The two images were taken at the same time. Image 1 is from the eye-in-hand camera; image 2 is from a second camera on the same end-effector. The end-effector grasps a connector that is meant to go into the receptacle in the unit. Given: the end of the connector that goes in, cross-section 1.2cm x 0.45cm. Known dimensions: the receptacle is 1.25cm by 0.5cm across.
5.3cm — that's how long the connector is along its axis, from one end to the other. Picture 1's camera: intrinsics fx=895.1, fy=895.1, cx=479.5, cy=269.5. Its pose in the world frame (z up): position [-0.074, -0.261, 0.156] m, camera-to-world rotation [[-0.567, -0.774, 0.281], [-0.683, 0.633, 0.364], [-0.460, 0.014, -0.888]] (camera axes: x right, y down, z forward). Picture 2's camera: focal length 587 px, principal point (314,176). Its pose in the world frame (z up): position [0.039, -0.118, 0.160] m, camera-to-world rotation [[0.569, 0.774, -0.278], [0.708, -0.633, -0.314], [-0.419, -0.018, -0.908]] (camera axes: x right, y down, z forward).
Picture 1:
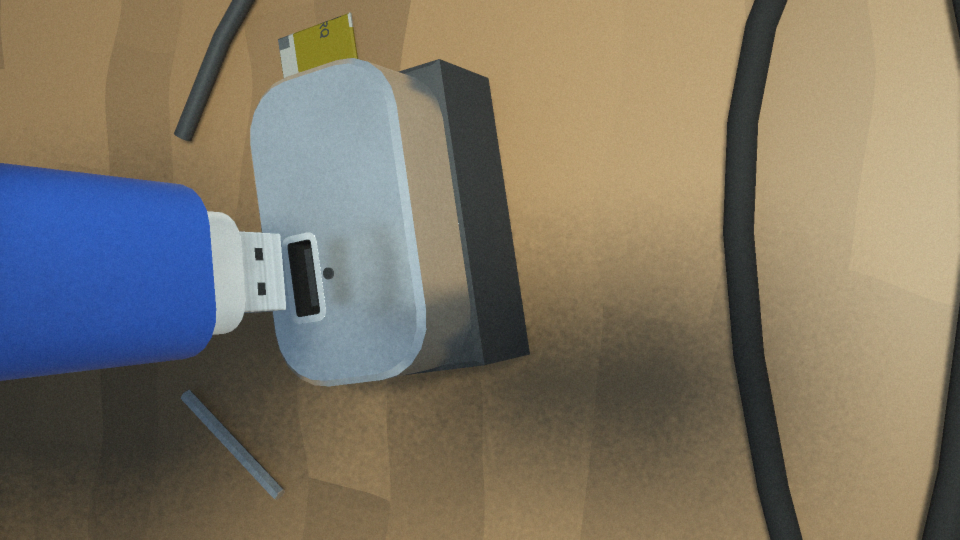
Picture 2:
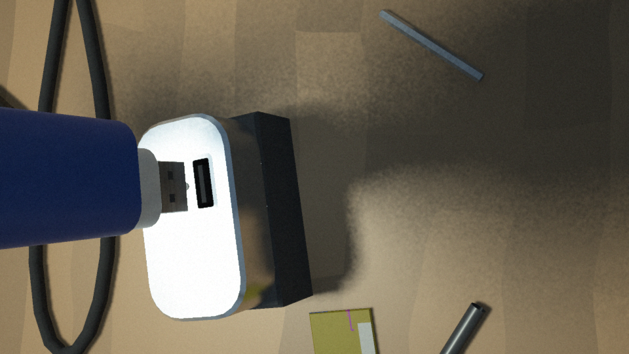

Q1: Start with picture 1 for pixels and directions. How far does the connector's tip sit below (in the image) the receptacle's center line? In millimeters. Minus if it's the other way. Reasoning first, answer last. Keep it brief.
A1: Leading end at (272,273), receptacle at (303,278)
Gap along the axis ≈ 8.6 mm
Pushed straight in, it lands at (307,272)
Its miss has a component of 6.1 px toward the top of the picture
Scale that way ≈ 6.01 px/mm
Offset = 6.1 / 6.01 = 1.0 mm
=> -1.0
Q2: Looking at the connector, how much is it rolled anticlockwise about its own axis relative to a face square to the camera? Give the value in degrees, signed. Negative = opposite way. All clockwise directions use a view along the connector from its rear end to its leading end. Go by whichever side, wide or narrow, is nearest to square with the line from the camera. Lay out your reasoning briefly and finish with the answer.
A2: Across its leading end, its midline runs from (269,235) to (276,310)
Square to the camera, that would run from (272,235) to (272,311)
So it's rolled about 6° anticlockwise
=> 6
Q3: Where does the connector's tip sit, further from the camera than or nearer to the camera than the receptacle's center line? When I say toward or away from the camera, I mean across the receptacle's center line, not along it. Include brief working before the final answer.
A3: Picture 1: leading end at (272,273), receptacle at (303,278)
Picture 2: leading end at (179,187), receptacle at (203,183)
Let g be the gap along the axis, d the offset away from picture 1's camera, and s the offset downward in picture 1
s ≈ -1.0 mm
In picture 1 it looks 4.7 mm out along the axis: 0.62 g + 0.78 d = 4.7
In picture 2 it looks 5.6 mm out along the axis: 0.58 g - 0.81 d + 0.03 s = 5.6
Solving: g = 8.6 mm, d = -0.8 mm
=> nearer
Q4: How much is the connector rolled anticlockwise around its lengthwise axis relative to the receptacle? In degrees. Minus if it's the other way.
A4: -3
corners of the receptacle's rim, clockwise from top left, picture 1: (287,243), (310,238), (320,313), (296,317)
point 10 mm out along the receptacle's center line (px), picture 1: (263,279)
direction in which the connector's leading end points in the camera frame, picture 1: [0.44, 0.00, 0.90]
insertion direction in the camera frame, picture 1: [0.46, -0.01, 0.89]
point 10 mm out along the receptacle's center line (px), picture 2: (178,183)
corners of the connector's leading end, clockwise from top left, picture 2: (170,163), (184,161), (189,211), (174,212)
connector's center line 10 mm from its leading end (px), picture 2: (150,188)
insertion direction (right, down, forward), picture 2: [0.42, 0.02, 0.91]
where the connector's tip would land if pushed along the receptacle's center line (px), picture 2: (200,187)
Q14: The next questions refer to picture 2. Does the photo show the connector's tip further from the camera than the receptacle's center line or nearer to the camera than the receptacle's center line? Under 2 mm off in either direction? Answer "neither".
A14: neither
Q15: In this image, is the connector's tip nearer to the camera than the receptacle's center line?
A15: no
